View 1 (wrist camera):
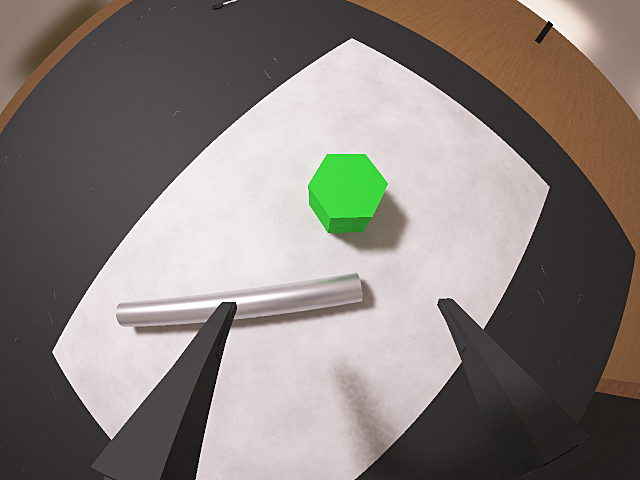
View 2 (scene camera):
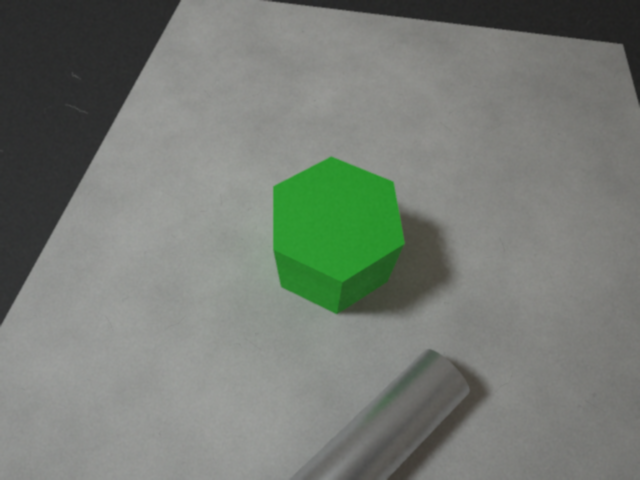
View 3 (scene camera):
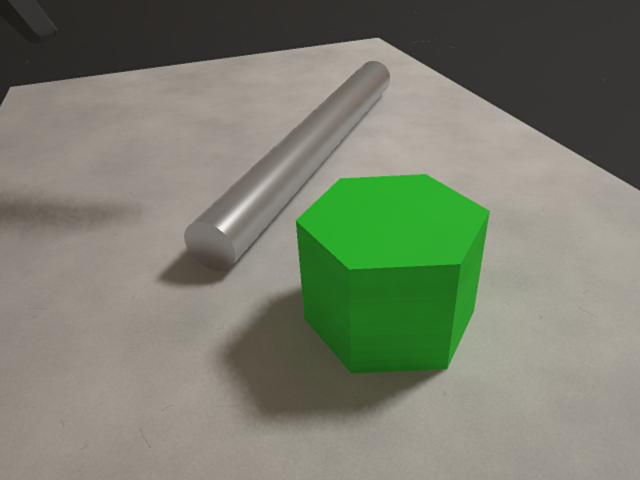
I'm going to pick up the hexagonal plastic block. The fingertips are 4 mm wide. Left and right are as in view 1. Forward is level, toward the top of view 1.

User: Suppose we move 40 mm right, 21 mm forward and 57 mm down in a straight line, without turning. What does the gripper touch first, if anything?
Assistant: Nothing
